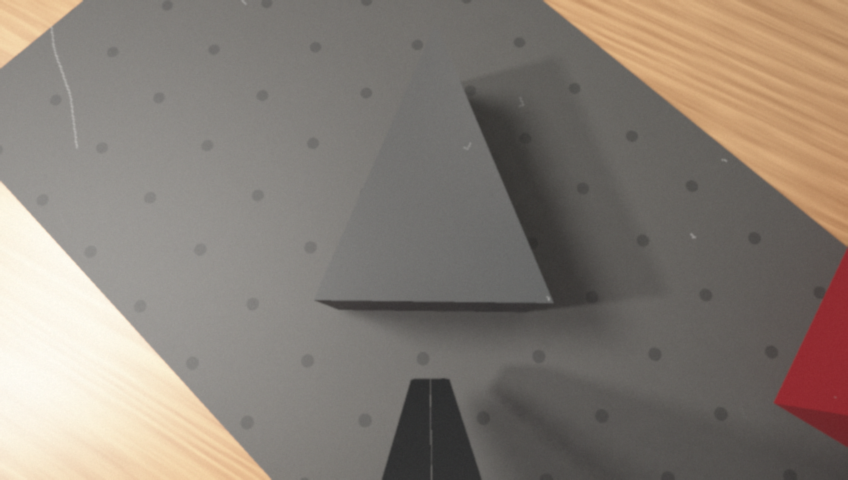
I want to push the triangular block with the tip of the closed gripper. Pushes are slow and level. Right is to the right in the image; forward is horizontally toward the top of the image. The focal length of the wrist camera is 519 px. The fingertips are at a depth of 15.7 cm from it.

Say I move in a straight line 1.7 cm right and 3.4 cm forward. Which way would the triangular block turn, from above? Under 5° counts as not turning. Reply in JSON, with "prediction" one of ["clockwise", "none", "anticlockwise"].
{"prediction": "anticlockwise"}

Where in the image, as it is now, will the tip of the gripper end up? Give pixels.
(482, 278)

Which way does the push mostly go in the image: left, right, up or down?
up

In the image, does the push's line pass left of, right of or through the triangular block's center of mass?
Right of it

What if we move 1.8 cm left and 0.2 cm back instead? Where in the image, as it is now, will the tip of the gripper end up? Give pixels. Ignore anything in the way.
(369, 394)

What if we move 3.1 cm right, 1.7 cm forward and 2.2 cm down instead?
(519, 333)

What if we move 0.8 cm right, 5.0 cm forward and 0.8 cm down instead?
(454, 234)
